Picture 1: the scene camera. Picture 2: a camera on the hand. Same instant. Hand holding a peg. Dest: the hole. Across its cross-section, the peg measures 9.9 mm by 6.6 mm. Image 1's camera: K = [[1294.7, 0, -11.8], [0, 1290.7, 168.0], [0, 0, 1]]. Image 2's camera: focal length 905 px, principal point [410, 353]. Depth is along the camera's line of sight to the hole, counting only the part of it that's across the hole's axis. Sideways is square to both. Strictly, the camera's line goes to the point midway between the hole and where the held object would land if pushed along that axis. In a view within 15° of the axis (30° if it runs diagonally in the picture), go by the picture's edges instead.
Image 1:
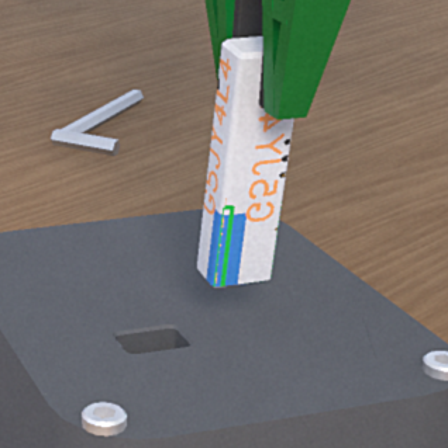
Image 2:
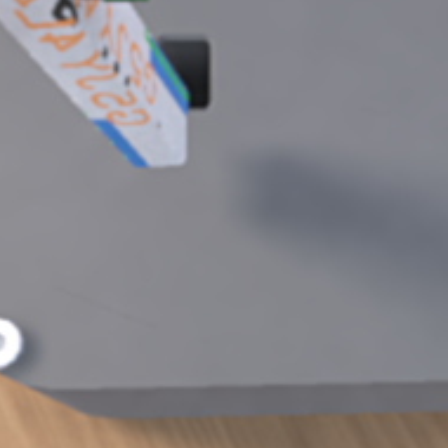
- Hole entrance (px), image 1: [153, 338]
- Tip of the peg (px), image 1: [233, 275]
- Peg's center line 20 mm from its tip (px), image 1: [248, 158]
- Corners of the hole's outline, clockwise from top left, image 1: [113, 333], [174, 324], [193, 344], [130, 353]
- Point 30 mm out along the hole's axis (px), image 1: [160, 152]
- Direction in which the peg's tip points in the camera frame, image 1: [-0.02, 0.89, 0.45]
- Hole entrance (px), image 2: [183, 72]
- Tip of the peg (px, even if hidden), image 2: [161, 129]
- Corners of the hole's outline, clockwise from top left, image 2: [158, 37], [210, 37], [209, 108], [156, 108]
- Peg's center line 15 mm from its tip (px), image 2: [110, 63]
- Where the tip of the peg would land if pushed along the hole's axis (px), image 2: [176, 161]
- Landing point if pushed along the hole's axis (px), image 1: [229, 330]
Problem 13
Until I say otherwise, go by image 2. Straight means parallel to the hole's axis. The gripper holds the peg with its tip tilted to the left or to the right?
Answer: The tip is tilted to the right.
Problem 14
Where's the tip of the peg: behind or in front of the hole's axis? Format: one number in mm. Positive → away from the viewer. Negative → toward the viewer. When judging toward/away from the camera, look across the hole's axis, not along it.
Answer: -11
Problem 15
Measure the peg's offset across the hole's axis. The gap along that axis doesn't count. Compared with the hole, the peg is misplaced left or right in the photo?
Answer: Left
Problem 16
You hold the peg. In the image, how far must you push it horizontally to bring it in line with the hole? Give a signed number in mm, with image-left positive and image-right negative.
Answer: -5 mm
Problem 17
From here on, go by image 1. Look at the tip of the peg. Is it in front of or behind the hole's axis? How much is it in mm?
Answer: 5 mm behind
